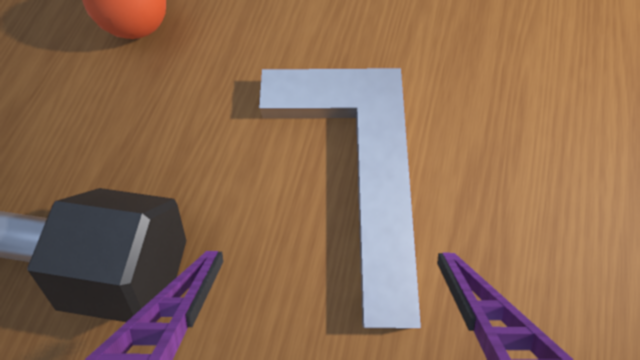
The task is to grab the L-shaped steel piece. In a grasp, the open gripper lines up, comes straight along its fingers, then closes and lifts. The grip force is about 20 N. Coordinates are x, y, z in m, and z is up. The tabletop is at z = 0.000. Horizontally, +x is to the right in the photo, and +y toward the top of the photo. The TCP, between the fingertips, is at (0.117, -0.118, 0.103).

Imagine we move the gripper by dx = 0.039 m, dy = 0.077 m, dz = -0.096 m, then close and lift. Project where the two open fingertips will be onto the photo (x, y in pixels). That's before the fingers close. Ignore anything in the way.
(333, 158) and (447, 158)

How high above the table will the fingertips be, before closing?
0.007 m

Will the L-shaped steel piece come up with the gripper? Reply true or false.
true
